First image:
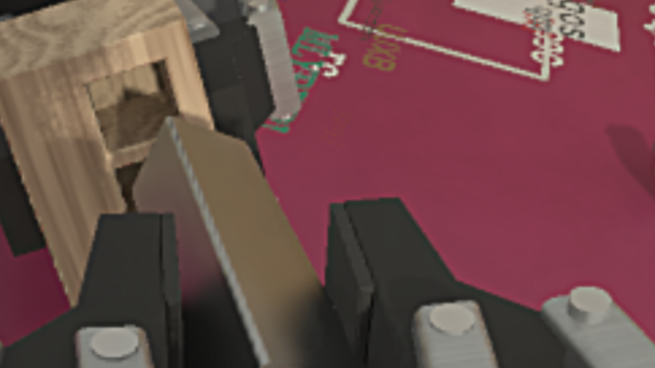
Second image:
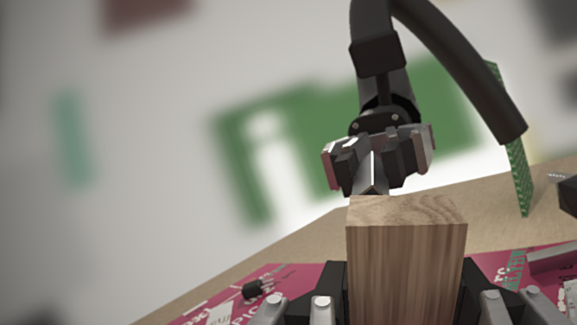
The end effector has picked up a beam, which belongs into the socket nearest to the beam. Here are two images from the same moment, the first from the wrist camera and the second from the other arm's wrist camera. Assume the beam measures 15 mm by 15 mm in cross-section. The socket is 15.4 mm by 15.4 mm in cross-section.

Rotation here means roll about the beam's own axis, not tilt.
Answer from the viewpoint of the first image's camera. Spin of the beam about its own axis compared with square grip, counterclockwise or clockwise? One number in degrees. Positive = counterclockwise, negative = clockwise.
-26
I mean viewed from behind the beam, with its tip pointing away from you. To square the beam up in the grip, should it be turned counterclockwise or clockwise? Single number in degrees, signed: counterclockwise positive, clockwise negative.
26
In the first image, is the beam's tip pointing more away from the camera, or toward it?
Away
